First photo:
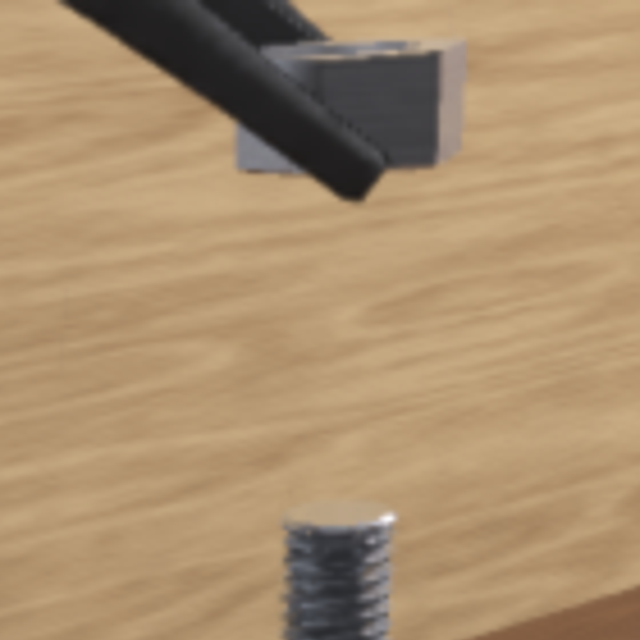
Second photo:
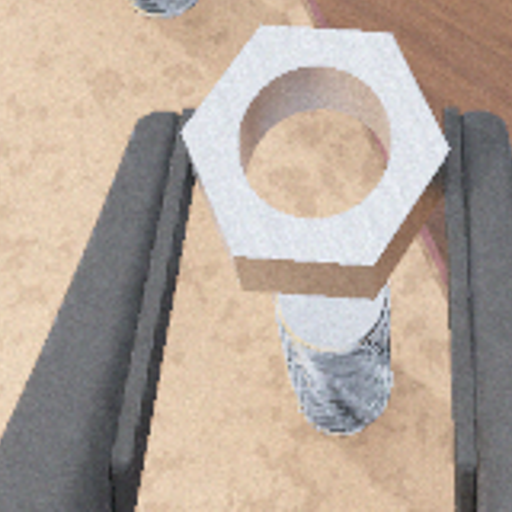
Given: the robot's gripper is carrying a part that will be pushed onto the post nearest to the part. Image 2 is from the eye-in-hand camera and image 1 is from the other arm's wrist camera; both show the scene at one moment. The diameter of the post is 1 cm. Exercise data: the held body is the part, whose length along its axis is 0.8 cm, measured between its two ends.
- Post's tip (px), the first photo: [338, 512]
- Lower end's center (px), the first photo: [348, 163]
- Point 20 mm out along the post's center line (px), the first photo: [345, 268]
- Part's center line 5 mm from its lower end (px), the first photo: [350, 96]
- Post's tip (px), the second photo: [331, 291]
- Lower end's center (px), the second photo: [319, 181]
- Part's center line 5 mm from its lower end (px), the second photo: [316, 157]
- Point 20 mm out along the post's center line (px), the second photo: [323, 216]
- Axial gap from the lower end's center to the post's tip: 28.1 mm
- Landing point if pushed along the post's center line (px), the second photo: [331, 291]
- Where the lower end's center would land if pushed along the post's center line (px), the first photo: [338, 512]
